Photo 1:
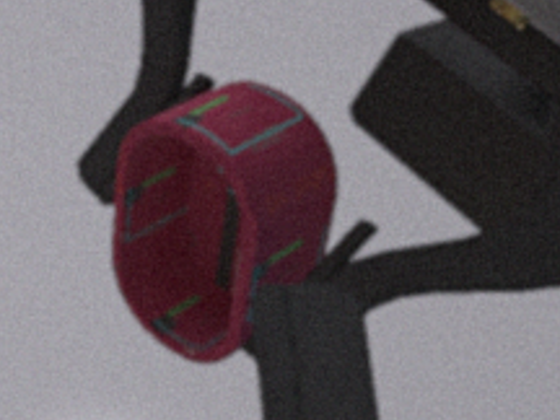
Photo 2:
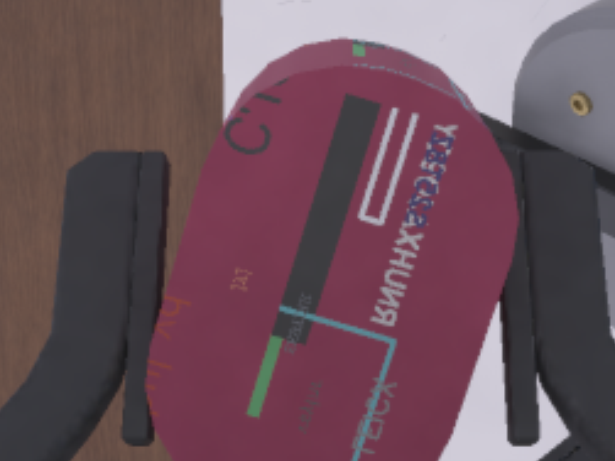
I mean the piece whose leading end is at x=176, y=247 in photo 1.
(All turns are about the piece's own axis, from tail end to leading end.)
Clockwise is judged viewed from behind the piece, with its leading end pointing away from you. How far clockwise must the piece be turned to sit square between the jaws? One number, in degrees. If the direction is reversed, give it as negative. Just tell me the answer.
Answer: -17
